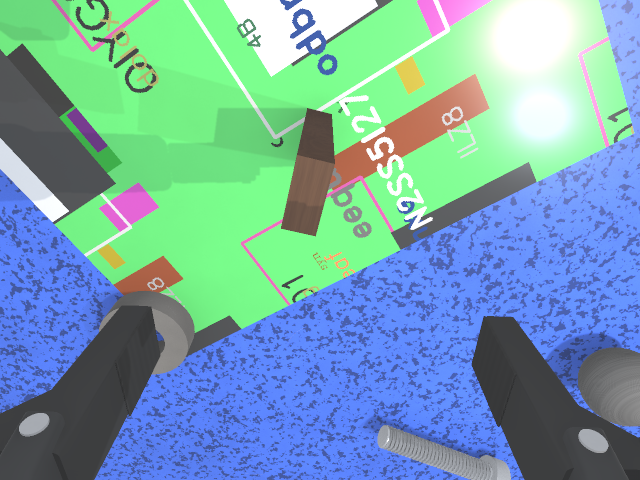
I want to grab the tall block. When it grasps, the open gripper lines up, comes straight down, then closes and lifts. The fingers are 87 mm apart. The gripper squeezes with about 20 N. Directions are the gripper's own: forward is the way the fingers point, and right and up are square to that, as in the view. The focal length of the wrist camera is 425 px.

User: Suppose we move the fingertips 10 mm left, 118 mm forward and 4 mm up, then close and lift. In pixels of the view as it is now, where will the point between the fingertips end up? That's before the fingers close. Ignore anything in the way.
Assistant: (301, 178)

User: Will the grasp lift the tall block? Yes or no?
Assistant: Yes
